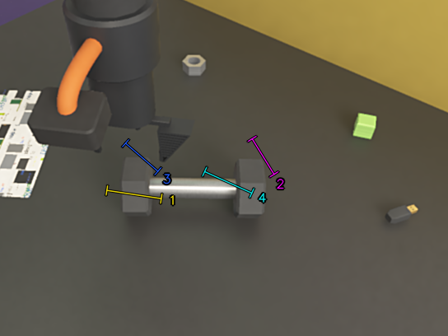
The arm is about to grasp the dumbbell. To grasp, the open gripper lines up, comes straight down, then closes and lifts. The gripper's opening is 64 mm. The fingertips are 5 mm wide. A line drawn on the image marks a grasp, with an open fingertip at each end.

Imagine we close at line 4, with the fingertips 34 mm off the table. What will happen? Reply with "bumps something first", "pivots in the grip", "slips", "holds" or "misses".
bumps something first
